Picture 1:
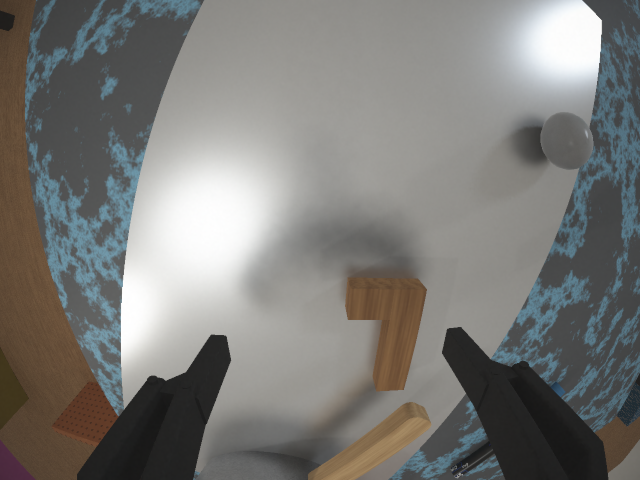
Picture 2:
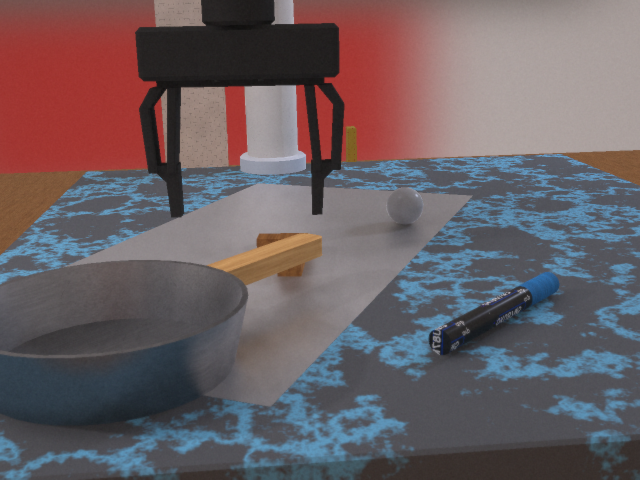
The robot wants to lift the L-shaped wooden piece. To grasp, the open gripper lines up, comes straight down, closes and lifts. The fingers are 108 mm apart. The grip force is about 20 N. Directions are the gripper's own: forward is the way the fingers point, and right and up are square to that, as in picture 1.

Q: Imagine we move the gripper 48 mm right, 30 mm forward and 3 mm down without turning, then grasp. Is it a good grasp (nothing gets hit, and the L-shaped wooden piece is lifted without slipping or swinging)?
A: Yes

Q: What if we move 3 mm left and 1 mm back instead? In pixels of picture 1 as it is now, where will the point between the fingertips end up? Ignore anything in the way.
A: (332, 351)

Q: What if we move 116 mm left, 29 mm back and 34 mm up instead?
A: (77, 306)

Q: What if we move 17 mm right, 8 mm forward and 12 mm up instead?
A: (373, 319)
